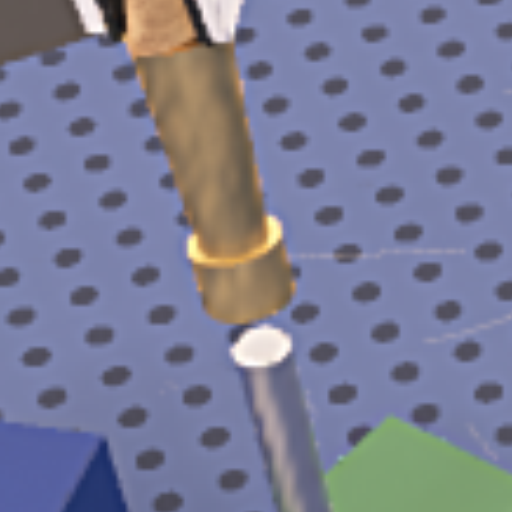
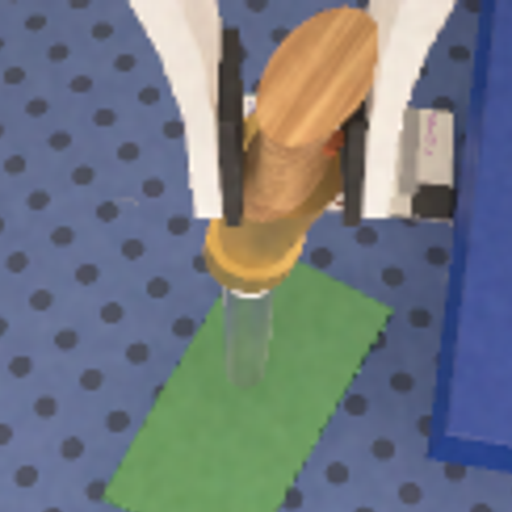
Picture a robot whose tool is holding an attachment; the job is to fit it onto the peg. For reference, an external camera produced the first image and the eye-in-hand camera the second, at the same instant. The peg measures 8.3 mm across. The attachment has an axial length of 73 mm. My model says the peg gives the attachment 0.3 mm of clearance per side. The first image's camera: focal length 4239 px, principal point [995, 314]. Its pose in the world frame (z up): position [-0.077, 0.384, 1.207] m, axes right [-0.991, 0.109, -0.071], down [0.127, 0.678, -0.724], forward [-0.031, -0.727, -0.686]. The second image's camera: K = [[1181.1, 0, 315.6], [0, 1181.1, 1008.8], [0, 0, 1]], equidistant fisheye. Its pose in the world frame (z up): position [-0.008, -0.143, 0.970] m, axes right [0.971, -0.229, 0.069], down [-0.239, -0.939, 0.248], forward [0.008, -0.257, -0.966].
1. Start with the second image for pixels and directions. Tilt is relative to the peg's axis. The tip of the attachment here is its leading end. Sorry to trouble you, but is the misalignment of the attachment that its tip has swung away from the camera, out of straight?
Yes
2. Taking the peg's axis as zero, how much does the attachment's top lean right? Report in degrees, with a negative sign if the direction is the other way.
4.3
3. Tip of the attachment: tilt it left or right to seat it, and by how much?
Right by 4.3°
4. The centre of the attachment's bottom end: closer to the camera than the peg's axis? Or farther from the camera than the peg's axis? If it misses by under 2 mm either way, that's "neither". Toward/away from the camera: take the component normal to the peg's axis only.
neither
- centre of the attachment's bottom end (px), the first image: [250, 298]
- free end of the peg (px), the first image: [260, 343]
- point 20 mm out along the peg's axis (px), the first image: [234, 242]
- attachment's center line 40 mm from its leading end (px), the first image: [186, 62]
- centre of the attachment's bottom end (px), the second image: [249, 252]
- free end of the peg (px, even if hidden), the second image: [249, 273]
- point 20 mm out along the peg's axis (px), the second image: [252, 224]
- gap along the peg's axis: 9 mm
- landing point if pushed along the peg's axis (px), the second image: [248, 273]
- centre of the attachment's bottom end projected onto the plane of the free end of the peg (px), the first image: [262, 343]
